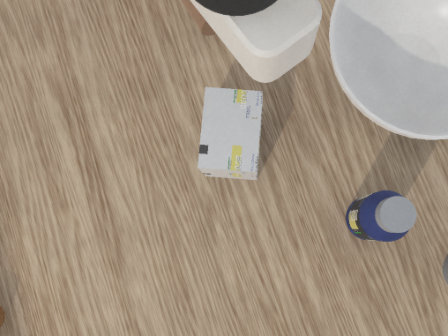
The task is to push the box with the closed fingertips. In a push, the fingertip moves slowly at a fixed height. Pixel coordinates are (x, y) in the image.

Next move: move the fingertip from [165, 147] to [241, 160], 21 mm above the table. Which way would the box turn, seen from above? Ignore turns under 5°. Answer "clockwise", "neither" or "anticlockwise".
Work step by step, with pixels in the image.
In the image, it goes mostly right.
The center of mass is at [232, 136].
The push's line passes below the center of mass.
Pushing right, below the center of mass, turns it counterclockwise.
Answer: anticlockwise
